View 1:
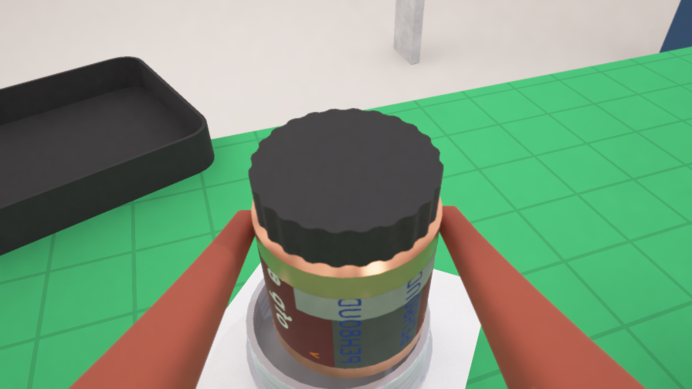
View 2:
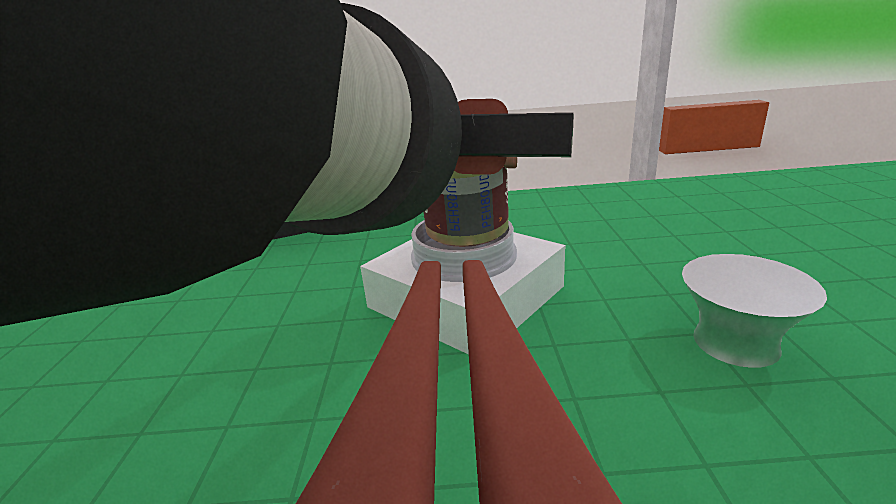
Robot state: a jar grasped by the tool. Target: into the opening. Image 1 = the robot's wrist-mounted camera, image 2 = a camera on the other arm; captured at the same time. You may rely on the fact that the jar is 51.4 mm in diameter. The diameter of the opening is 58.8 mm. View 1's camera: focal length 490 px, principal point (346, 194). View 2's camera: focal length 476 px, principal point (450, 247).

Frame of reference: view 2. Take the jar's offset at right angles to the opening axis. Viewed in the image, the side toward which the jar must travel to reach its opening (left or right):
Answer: Left

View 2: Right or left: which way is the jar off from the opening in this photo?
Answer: It's off to the right.

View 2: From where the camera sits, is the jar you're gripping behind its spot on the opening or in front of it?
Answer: In front

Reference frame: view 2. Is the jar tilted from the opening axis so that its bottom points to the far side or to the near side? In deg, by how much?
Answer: 3 degrees to the far side
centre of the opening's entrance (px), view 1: (338, 309)
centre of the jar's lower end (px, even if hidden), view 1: (348, 309)
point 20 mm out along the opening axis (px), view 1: (336, 270)
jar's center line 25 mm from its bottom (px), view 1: (347, 263)
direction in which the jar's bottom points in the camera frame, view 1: [0.02, 0.73, 0.68]
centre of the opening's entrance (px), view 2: (462, 229)
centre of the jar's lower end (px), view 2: (467, 228)
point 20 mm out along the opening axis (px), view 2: (460, 199)
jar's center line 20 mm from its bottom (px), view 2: (464, 198)
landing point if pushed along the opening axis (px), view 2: (467, 230)
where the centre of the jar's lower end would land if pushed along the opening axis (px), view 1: (348, 312)
